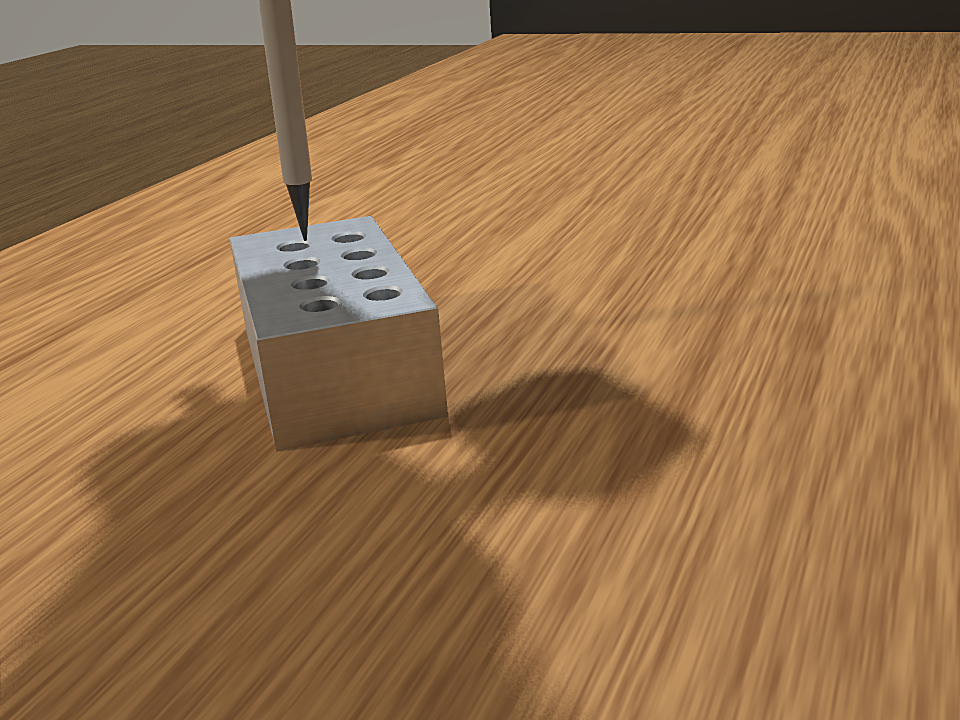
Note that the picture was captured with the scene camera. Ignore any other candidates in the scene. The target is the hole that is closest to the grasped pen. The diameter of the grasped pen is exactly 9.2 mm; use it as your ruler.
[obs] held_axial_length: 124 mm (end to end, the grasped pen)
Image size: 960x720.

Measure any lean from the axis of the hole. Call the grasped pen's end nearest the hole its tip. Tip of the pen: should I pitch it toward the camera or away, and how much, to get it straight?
Toward, 4°

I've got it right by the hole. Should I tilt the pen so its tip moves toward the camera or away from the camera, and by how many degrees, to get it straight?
Tip toward the camera, 4°

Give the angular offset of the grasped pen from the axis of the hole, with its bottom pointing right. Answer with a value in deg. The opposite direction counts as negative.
-1

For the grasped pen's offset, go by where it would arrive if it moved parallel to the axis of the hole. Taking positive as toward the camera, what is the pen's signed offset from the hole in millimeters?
-2.7 mm

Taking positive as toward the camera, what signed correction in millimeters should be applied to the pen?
+2.7 mm

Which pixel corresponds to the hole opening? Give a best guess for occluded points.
(301,263)

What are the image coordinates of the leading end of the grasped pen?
(305,240)

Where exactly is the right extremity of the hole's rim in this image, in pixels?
(317,261)

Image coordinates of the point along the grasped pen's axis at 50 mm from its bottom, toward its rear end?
(285,87)

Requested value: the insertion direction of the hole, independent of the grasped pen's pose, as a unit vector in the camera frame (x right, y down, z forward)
[0.07, 0.90, 0.43]

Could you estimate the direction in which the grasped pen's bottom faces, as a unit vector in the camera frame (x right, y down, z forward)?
[0.04, 0.87, 0.49]

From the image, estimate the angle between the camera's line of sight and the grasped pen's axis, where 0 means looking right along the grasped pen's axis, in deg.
68°

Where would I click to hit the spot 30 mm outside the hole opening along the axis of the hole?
(288,173)

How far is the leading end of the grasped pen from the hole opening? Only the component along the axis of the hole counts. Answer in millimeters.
6.6 mm

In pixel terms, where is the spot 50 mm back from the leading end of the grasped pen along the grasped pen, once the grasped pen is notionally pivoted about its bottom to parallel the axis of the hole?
(282,84)

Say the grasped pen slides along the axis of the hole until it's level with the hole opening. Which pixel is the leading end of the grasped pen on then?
(308,259)

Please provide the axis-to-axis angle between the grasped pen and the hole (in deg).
4°
